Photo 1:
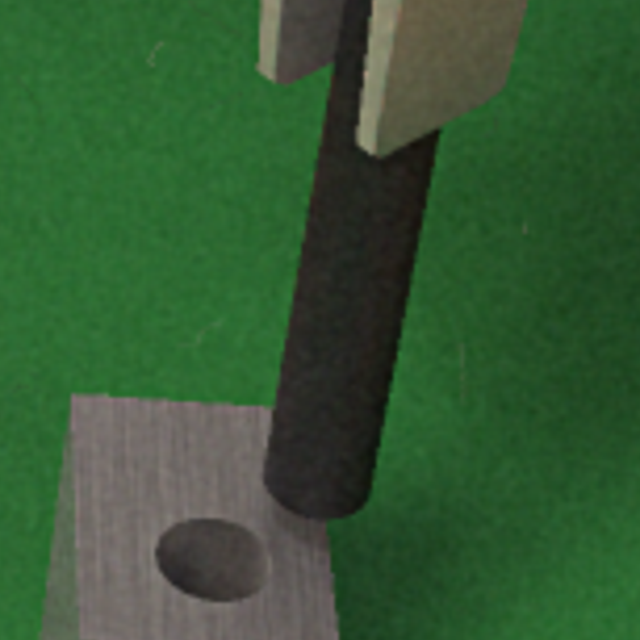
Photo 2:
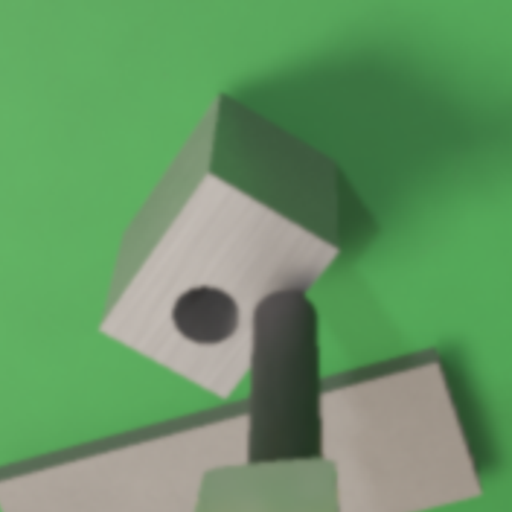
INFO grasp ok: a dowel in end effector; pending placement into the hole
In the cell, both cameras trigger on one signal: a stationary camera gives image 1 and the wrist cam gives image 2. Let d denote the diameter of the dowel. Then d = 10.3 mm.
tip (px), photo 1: [315, 487]
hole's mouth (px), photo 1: [213, 559]
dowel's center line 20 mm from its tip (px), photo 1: [345, 323]
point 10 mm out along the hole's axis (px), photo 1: [226, 479]
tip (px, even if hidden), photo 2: [285, 316]
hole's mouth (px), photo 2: [206, 315]
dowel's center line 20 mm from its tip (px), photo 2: [285, 387]
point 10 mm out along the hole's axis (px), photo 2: [201, 349]
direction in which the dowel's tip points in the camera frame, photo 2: [-0.02, -0.46, 0.89]
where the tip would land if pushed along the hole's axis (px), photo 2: [285, 309]
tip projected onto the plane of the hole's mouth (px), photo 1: [312, 505]

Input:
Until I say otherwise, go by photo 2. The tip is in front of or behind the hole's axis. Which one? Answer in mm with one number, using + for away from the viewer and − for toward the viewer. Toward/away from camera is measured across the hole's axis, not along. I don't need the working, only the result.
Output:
-2.3

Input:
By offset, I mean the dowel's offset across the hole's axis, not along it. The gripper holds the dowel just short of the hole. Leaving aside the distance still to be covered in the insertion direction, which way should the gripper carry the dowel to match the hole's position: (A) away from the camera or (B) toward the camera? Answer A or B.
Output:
A

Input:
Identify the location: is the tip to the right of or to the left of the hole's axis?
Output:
right

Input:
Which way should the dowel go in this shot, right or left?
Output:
It should go left.
